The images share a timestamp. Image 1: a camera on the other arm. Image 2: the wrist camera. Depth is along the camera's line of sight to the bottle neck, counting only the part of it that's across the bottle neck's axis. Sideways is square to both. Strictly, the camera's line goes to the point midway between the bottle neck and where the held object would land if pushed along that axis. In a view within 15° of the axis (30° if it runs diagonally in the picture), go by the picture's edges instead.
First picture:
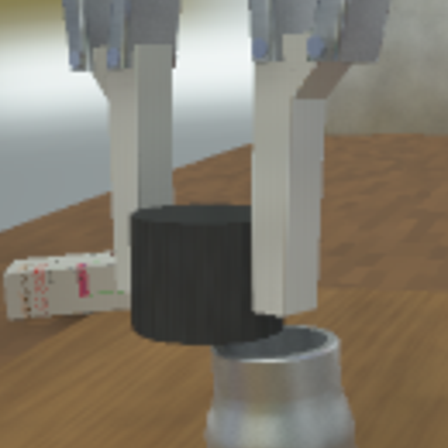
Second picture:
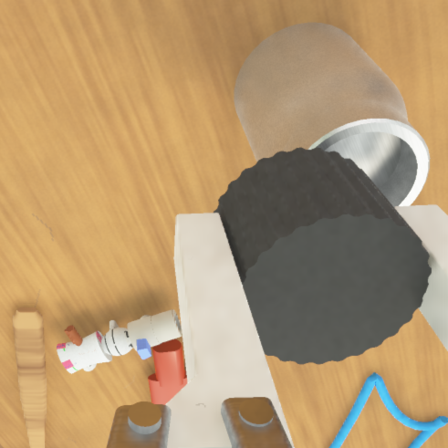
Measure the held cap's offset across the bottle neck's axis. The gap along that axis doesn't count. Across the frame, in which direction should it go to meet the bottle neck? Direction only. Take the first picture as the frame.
right
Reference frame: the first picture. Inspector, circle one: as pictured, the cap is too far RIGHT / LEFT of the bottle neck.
Left
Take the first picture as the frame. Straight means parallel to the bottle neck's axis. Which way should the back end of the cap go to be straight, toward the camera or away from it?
Toward the camera, by 2°.
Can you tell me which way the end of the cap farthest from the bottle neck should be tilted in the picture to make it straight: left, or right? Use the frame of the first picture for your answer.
Left
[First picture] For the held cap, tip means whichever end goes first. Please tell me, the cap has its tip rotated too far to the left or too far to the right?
Too far to the left.
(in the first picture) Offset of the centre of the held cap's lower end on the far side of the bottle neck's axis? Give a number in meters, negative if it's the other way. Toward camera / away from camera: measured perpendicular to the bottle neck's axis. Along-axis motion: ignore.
0.0045
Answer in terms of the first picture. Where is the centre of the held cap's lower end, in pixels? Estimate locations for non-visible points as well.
x=207, y=326
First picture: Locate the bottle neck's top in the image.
x=274, y=341
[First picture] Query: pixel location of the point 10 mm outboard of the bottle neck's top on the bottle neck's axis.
x=272, y=300
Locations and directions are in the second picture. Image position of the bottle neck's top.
x=358, y=183
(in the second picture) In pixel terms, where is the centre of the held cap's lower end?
x=291, y=221
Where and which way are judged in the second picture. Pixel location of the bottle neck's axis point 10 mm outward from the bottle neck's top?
x=373, y=207
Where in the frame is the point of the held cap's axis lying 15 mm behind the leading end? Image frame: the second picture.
x=311, y=258
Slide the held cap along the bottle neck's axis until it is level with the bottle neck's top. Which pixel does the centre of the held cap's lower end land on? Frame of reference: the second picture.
x=287, y=212
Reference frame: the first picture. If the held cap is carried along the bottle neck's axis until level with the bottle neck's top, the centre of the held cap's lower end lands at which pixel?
x=208, y=340
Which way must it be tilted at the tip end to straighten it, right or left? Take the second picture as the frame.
right
